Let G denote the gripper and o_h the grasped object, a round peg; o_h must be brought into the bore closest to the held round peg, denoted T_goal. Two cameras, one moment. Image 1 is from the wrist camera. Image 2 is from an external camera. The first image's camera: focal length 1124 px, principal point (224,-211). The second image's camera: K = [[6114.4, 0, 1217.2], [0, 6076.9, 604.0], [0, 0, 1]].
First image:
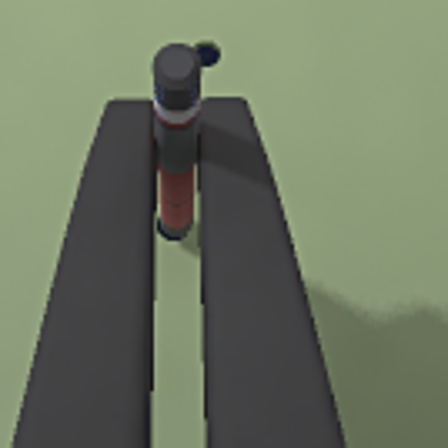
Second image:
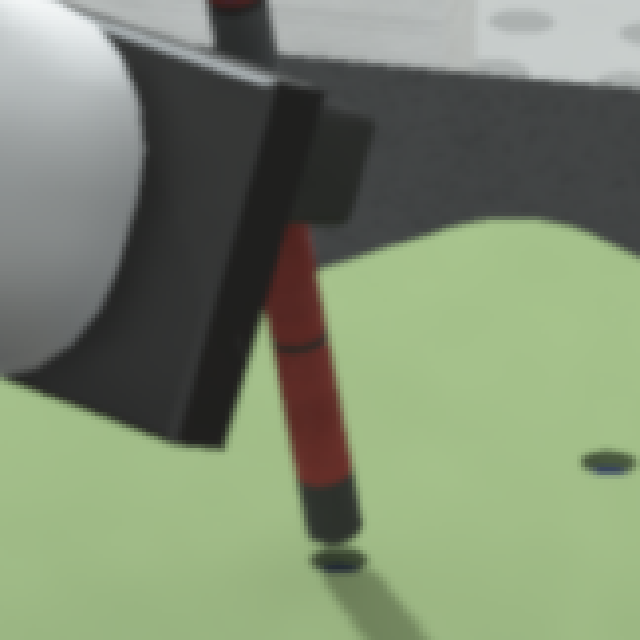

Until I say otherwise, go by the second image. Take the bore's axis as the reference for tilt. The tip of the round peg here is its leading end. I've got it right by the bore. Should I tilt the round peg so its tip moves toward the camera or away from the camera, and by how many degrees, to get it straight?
Tip toward the camera, 10°

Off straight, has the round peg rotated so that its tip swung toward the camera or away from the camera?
Away from the camera

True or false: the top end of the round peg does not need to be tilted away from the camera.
False

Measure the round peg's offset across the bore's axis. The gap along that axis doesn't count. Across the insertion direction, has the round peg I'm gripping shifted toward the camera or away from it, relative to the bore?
It has shifted toward the camera.

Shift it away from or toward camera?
Away

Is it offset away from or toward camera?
Toward

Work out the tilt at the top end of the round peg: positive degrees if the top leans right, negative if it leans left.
-8°

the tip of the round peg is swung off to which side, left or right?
right
